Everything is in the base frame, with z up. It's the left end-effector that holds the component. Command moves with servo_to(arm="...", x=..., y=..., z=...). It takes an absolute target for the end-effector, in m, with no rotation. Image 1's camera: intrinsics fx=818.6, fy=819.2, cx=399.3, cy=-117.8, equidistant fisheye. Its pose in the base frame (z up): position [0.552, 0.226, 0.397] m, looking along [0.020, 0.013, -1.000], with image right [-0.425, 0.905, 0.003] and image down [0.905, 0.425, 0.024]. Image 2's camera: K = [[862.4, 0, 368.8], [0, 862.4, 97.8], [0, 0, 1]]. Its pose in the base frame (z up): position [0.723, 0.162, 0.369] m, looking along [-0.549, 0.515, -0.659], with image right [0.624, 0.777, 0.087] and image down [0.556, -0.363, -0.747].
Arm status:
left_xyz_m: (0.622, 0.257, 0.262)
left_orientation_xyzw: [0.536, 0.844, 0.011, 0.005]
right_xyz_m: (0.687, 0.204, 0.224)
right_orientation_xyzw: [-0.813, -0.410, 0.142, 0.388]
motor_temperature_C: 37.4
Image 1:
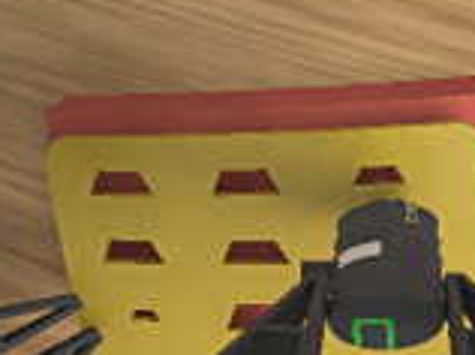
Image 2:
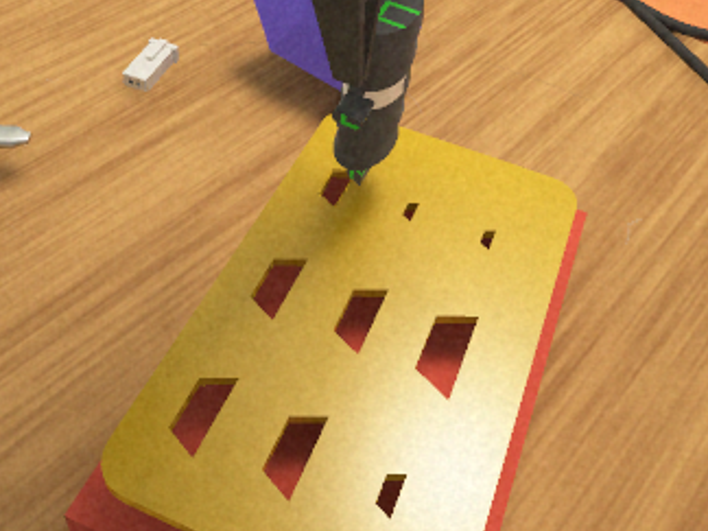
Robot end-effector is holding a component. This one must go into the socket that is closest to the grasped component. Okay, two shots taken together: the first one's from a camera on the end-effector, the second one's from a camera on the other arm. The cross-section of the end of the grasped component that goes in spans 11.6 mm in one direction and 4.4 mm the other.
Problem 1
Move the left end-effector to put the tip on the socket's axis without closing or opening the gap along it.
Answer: servo_to(arm="left", x=0.618, y=0.253, z=0.262)
